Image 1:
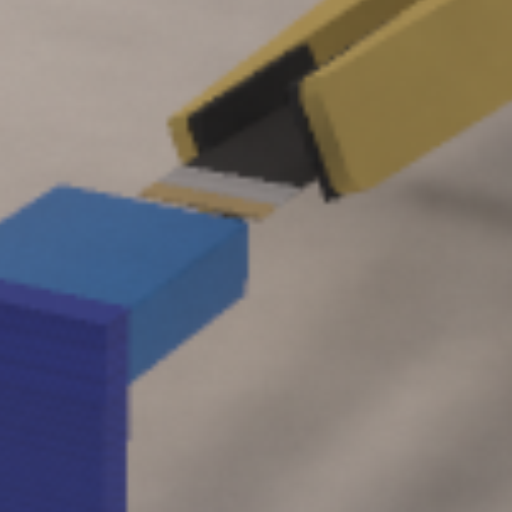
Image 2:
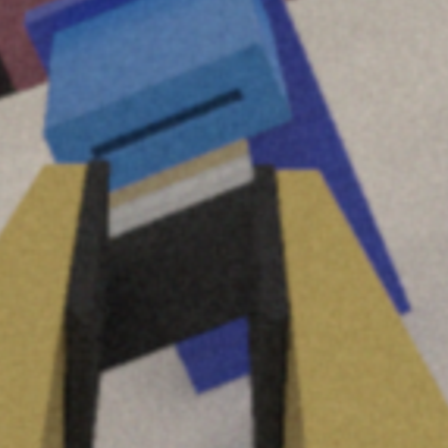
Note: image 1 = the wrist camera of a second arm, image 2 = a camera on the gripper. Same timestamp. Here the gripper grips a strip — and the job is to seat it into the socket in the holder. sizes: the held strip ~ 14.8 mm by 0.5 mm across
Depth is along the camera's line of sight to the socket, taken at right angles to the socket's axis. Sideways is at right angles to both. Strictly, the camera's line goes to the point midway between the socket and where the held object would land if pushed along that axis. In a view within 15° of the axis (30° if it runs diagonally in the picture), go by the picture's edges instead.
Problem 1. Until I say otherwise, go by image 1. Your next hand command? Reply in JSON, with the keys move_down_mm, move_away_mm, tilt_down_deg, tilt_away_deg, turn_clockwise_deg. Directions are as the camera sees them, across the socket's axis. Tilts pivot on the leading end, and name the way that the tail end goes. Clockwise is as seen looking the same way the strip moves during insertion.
{"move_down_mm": -0.1, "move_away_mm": -0.1, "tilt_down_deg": 0, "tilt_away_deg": 0, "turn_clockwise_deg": 0}
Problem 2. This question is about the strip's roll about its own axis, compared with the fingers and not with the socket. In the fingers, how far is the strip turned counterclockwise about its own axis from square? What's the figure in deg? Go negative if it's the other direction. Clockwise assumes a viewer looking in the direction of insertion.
24
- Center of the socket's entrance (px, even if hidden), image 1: (149, 240)
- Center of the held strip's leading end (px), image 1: (199, 206)
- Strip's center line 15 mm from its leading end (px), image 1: (259, 164)
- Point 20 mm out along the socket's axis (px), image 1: (233, 181)
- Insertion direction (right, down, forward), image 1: [-0.52, 0.39, -0.76]
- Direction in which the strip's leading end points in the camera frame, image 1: [-0.52, 0.39, -0.76]
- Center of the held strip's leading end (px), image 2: (170, 170)
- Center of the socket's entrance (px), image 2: (166, 125)
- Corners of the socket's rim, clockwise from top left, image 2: (90, 149), (239, 89), (244, 100), (95, 160)
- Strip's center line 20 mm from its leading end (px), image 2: (176, 262)
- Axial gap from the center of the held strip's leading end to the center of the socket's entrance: 1.2 cm
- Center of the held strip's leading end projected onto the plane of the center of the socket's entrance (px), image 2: (167, 126)
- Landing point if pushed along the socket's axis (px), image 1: (149, 241)
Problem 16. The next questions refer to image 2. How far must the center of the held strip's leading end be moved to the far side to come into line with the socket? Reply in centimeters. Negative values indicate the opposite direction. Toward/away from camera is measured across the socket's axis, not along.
0.0
